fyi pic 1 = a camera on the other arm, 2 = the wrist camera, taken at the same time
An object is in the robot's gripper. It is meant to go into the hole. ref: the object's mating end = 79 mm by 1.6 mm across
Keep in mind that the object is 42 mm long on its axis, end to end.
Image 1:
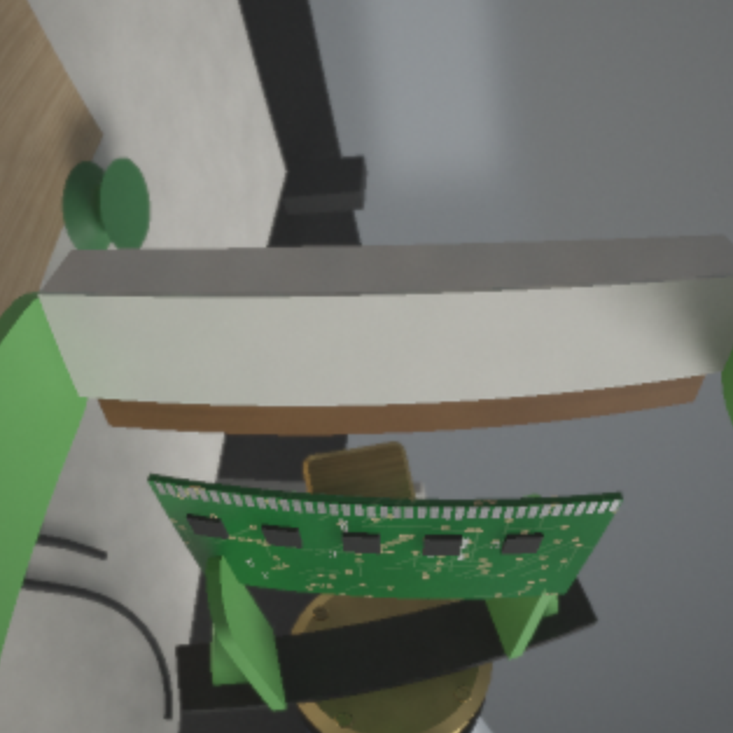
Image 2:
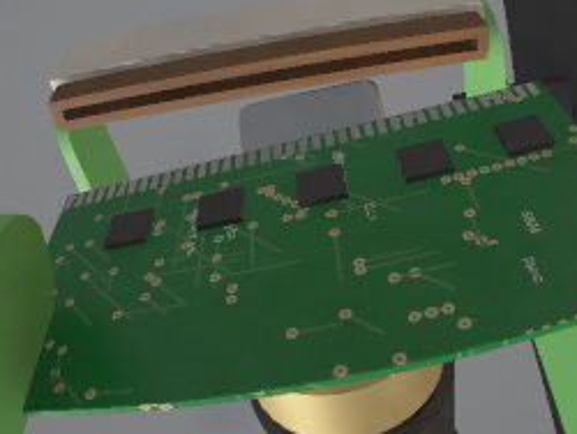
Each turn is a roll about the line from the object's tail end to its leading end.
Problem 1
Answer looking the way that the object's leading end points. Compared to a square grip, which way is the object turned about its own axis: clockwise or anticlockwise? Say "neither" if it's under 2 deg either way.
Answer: anticlockwise
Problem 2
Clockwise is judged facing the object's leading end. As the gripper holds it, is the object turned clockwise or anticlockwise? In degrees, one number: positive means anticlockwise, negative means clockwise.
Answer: -16.3
